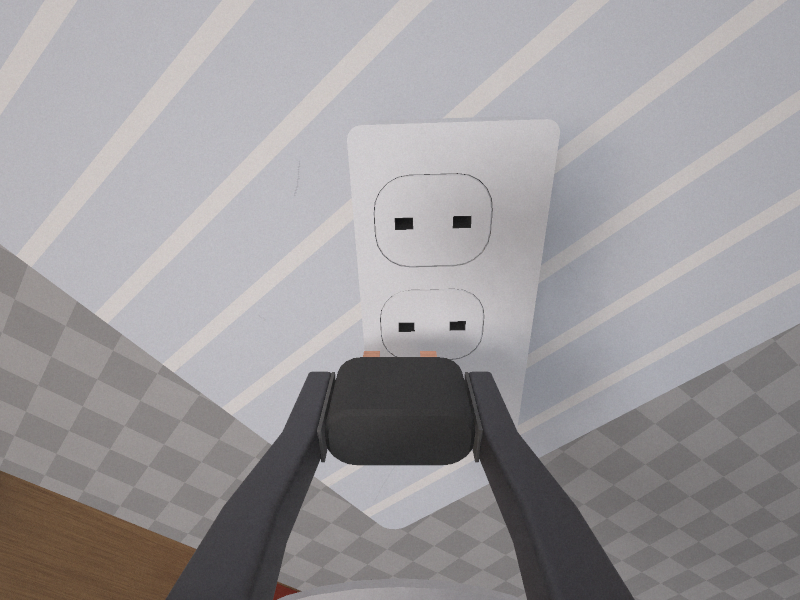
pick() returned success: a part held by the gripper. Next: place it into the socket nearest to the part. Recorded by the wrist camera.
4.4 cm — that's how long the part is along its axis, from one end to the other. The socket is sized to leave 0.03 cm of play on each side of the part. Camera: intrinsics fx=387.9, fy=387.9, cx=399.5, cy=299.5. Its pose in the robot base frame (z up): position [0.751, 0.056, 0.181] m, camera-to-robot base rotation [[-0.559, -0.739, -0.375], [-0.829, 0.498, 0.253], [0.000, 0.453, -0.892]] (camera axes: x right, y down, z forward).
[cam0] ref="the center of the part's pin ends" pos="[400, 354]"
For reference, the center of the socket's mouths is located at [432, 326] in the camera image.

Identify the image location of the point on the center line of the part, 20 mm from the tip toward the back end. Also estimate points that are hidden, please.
[400, 387]
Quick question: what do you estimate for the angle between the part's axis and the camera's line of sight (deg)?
35
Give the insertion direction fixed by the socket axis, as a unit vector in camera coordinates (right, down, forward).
[0.00, -0.45, 0.89]
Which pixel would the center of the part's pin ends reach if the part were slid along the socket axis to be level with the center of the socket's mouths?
[400, 331]
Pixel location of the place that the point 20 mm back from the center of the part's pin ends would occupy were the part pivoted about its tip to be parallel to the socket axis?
[400, 387]
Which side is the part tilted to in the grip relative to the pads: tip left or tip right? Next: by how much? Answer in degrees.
0 deg
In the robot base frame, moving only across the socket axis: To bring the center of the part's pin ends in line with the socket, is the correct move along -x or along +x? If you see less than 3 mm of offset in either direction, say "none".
-x
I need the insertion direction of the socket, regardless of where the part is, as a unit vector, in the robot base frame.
[0.00, 0.00, -1.00]
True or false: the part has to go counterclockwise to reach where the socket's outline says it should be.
True.
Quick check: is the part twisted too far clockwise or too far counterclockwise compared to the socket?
clockwise
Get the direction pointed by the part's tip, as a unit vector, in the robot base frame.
[0.00, 0.00, -1.00]
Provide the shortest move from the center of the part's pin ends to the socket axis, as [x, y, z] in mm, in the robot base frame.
[-5.7, -12.9, 0.0]
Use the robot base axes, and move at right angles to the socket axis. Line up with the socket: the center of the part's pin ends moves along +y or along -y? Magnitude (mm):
12.9 mm -y
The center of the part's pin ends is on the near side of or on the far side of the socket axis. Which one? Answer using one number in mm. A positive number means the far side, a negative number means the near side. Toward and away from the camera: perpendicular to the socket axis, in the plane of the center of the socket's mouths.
1.3
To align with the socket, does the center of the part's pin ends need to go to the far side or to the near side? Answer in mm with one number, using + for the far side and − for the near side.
-1.3
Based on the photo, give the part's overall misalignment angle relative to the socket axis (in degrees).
0
